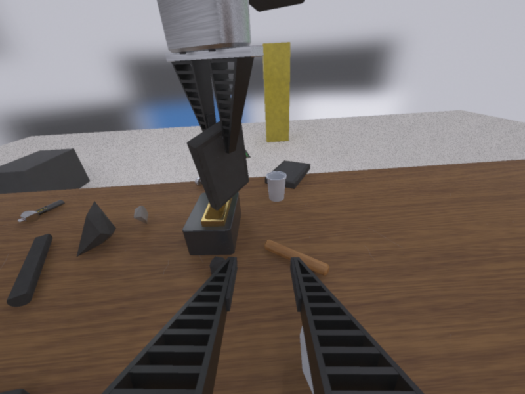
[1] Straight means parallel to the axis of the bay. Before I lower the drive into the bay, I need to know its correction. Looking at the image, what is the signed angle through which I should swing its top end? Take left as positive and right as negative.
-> -4.3°

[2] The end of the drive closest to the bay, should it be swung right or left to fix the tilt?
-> It should be swung left.

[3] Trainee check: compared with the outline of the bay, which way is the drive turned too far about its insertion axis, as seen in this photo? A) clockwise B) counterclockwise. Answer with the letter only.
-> A

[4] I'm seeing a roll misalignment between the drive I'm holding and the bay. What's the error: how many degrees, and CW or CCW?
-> 38.0° CW

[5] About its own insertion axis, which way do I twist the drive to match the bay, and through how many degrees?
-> Counterclockwise, through 38.0 degrees.

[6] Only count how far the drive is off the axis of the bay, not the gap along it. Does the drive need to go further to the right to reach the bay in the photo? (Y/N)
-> N

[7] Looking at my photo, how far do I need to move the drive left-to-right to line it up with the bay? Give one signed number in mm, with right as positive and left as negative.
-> -15.8 mm

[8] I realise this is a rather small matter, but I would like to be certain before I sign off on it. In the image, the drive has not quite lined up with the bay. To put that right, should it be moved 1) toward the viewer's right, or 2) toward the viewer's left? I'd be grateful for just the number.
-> 2

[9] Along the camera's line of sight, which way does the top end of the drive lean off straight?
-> Toward the camera

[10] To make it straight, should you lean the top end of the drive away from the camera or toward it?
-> away
